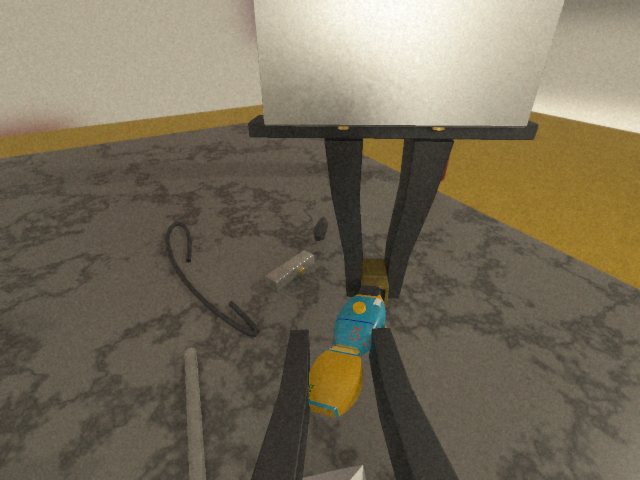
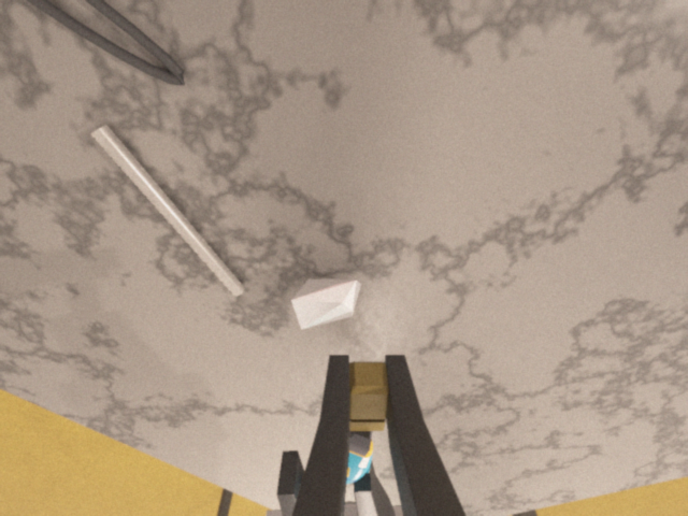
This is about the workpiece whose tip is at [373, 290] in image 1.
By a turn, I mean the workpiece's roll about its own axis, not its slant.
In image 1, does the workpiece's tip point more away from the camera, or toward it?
away
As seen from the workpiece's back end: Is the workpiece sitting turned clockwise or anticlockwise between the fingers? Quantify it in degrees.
anticlockwise, 11 degrees
